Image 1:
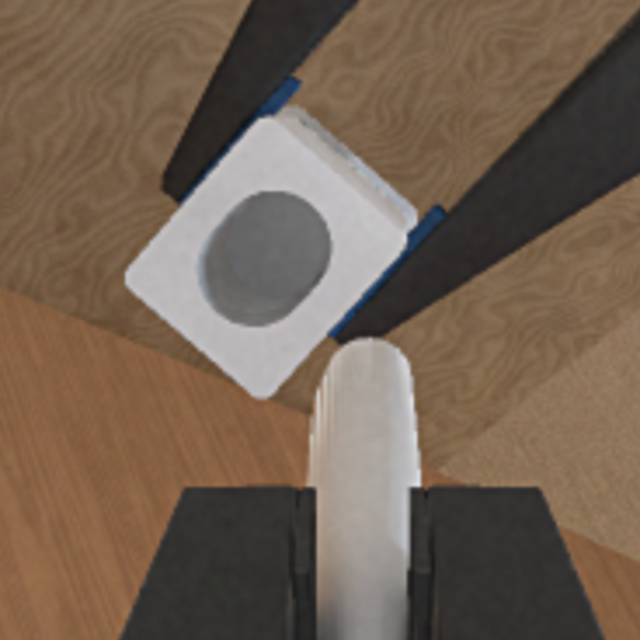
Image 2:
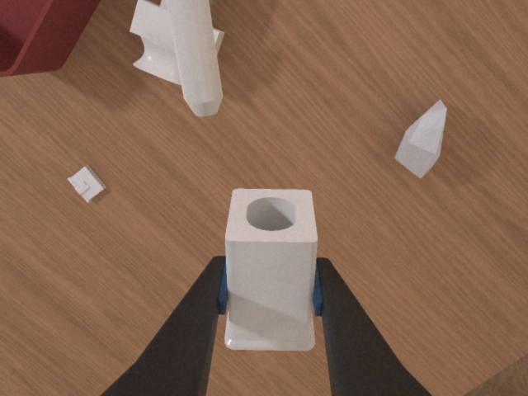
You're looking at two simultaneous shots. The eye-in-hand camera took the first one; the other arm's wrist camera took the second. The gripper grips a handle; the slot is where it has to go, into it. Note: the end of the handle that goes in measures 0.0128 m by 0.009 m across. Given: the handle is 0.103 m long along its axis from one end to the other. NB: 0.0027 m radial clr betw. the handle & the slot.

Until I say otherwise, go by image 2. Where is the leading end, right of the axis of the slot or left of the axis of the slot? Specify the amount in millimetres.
left, 17.1 mm
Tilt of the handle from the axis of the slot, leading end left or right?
right
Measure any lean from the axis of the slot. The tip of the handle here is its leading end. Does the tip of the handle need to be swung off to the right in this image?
No.
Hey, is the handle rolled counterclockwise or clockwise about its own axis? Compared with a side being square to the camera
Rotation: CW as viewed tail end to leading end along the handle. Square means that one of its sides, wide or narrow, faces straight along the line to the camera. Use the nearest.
counterclockwise
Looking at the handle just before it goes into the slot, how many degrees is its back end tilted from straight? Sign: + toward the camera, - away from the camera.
-5°
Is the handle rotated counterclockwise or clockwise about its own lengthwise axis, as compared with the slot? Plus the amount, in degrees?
counterclockwise, 20 deg
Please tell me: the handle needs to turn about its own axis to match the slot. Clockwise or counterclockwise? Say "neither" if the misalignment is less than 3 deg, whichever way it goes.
clockwise
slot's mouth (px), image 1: (264, 259)
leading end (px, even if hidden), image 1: (362, 383)
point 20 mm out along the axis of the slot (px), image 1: (248, 275)
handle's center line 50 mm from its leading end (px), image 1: (361, 571)
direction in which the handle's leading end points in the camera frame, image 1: [0.00, -0.47, 0.88]
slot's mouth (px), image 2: (271, 213)
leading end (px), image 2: (205, 112)
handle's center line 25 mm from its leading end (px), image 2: (188, 6)
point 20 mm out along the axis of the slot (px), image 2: (272, 148)
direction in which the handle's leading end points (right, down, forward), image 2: [0.11, 0.90, 0.42]
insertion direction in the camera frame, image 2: [-0.01, 0.87, 0.50]
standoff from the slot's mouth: 30.0 mm
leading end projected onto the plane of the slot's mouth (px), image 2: (211, 213)
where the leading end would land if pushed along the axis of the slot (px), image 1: (369, 344)
